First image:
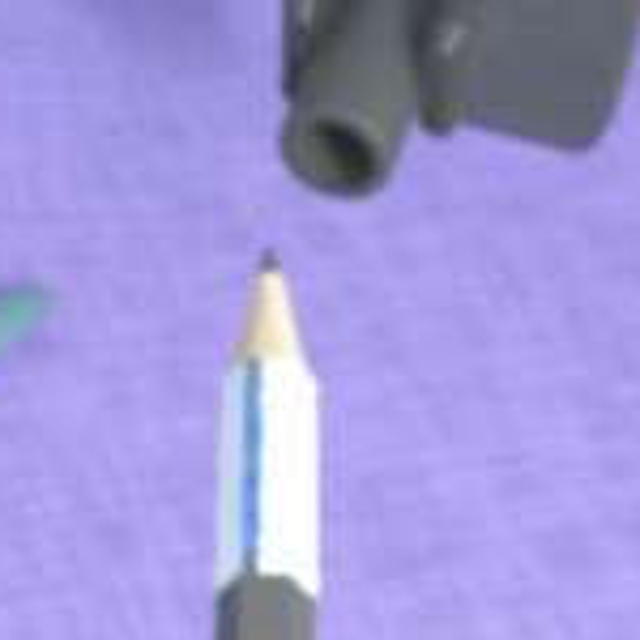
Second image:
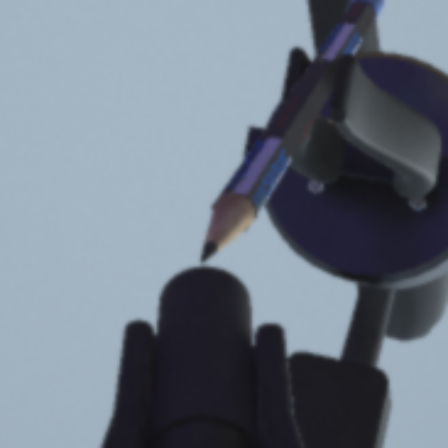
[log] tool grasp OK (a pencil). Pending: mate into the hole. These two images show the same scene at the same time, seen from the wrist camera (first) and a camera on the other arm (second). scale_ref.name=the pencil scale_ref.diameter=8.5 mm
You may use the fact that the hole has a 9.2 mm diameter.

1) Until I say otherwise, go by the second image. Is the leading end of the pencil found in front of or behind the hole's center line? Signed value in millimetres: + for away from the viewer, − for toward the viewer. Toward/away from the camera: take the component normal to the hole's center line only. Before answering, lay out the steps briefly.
Leading end at (202, 260), hole at (205, 304)
Gap along the axis ≈ 19.2 mm
Pushed straight in, it lands at (200, 334)
Its miss has a component of 30.1 px away from the viewer
Scale that way ≈ 6.01 px/mm
Offset = 30.1 / 6.01 = 5.0 mm
=> 5.0

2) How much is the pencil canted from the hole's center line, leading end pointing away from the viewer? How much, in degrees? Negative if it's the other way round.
1

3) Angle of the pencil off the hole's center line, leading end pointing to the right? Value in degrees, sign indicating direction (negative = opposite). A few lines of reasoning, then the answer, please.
Leading end at (202, 260)
50 mm back along its center line: (284, 133)
If it were straight, that would be at (205, 129)
The difference has a component of 78.4 px to the right
At about 4.96 px/mm, that's 78.4 / 4.96 = 15.8 mm
Its tail end leans asin(15.8 / 50) = 18° that way, so its leading end points to the left
=> -18
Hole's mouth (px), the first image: (333, 156)
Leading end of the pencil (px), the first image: (269, 249)
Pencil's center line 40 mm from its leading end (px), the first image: (265, 597)
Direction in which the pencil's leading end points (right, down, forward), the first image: [0.03, -0.85, 0.53]
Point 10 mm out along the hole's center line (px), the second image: (205, 265)
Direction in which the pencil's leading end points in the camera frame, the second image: [-0.34, 0.38, -0.86]
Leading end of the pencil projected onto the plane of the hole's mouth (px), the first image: (330, 119)

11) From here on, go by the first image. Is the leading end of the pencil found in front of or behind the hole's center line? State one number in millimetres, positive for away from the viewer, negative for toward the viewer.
-4.7

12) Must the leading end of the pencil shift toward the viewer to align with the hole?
No

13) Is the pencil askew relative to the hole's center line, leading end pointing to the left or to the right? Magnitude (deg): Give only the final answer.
Left, 18 deg

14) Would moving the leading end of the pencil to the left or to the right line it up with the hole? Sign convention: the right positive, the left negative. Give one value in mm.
1.9

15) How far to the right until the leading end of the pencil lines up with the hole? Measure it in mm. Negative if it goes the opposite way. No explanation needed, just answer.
1.9
